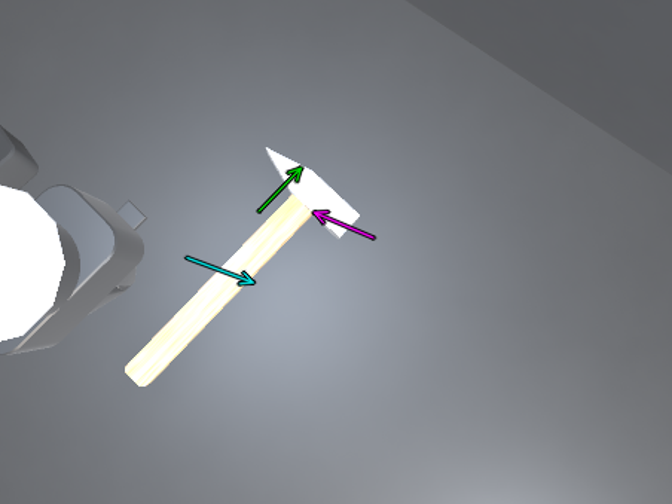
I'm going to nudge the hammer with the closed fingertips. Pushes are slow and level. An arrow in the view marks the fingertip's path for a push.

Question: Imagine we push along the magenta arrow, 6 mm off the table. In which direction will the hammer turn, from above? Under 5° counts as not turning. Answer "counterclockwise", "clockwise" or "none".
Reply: none
